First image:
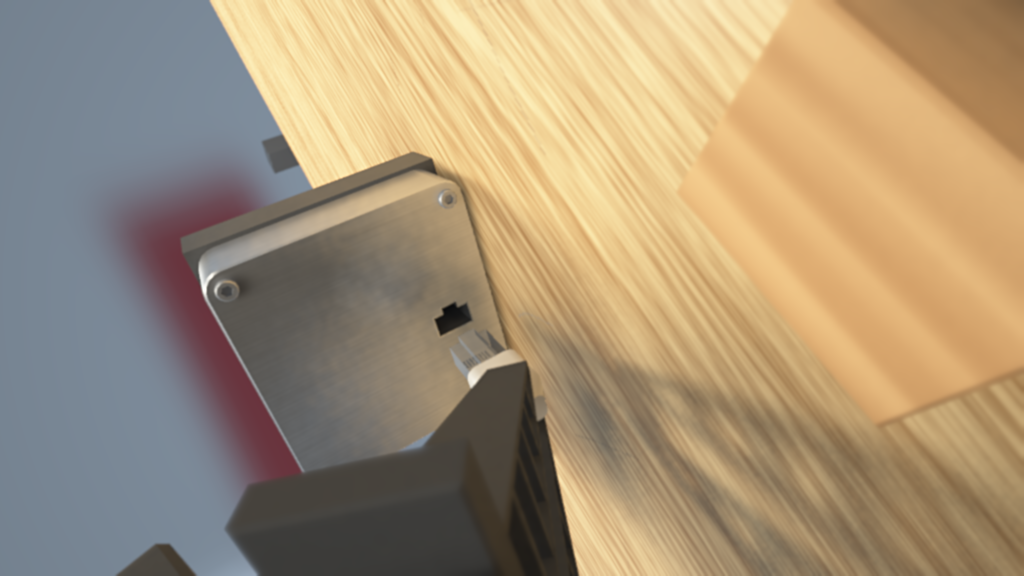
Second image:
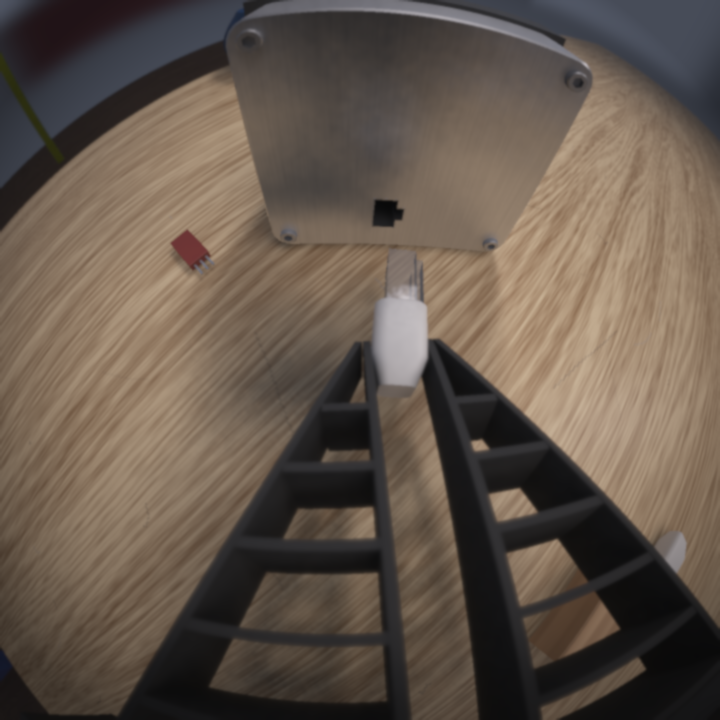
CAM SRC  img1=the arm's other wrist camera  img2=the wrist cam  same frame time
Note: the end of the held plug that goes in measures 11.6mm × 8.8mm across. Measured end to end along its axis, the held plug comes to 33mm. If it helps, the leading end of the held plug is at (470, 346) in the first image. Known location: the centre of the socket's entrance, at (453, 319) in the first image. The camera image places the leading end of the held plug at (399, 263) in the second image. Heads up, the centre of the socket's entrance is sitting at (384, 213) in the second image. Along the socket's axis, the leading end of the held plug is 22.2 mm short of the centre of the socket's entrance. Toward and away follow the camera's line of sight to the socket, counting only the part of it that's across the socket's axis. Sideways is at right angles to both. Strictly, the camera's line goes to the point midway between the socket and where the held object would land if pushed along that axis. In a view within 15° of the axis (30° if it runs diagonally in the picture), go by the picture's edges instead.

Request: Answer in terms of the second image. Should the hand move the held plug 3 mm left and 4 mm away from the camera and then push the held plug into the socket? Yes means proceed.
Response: No. Tilt the held plug's back end 4 deg right and 3 deg away from the camera, pivoting on its leading end. Then make that move, and guide it straight in.
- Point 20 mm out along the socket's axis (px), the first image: (481, 344)
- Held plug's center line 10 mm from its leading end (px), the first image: (486, 364)
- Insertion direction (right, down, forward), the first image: [-0.49, -0.31, 0.81]
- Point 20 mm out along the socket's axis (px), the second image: (388, 266)
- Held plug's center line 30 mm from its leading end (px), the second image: (396, 376)
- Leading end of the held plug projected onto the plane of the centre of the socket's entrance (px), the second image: (394, 204)
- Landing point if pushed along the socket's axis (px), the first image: (439, 318)
